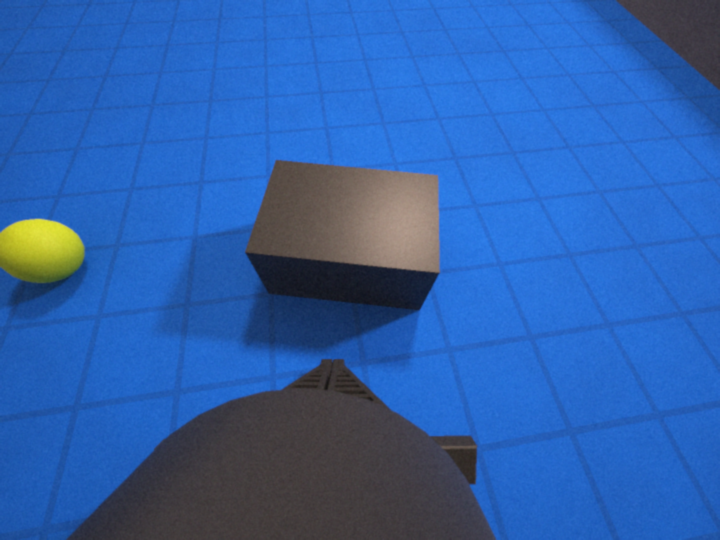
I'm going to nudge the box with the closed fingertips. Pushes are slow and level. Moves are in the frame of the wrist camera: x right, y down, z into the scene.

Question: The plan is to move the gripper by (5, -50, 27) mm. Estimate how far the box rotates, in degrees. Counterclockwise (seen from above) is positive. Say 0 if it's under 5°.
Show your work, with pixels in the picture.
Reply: The push goes from (332, 371) to (345, 273).
In the picture, it goes mostly up.
The center of mass is at (349, 237). Projected to the push's height, it's at (350, 253).
The push's line passes through the center of mass.
Pushing up, through the center of mass, slides it with almost no turn.
Answer: 0

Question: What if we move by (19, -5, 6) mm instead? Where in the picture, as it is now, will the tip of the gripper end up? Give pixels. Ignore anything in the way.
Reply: (368, 358)
